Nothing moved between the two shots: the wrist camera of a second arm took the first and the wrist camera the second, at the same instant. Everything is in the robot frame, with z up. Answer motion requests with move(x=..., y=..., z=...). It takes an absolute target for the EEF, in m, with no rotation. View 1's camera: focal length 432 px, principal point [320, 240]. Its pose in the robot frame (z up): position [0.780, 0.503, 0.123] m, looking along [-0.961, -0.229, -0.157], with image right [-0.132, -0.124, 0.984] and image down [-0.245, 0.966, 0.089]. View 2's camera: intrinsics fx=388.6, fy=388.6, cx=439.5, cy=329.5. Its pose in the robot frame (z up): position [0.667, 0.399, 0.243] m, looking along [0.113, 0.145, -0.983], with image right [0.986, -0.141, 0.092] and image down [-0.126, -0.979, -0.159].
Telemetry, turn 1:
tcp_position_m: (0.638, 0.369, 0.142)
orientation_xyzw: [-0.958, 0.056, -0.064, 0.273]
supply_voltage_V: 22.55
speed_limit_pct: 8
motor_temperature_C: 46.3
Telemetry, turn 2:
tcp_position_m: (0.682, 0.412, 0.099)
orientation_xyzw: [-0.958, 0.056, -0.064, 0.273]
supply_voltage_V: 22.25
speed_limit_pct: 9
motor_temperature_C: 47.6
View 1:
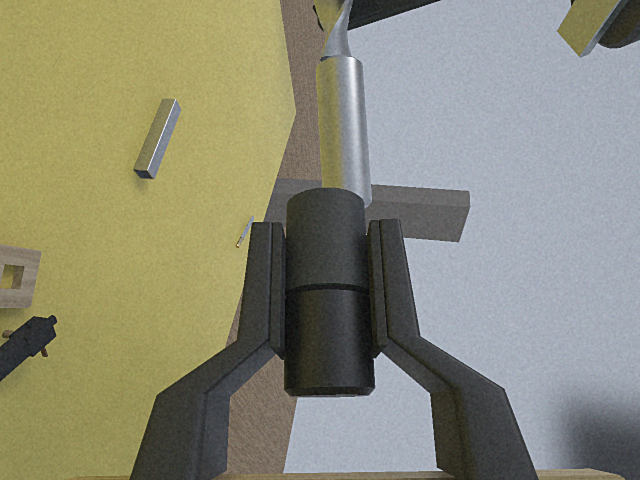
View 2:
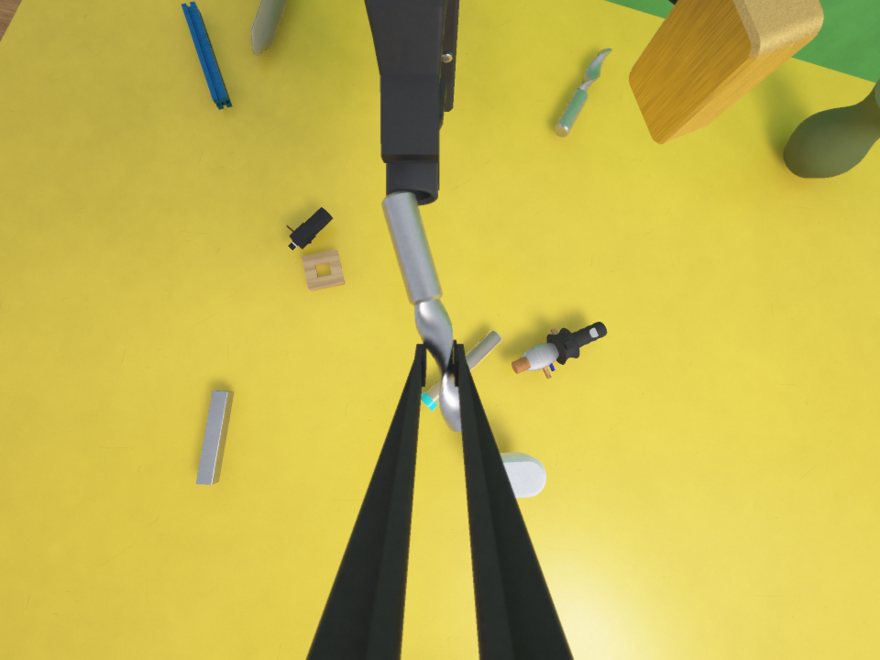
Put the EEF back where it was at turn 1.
move(x=0.638, y=0.369, z=0.142)
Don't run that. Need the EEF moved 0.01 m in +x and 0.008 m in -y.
move(x=0.692, y=0.404, z=0.099)
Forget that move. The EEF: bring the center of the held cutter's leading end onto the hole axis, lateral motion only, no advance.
move(x=0.688, y=0.412, z=0.094)
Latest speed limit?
9%
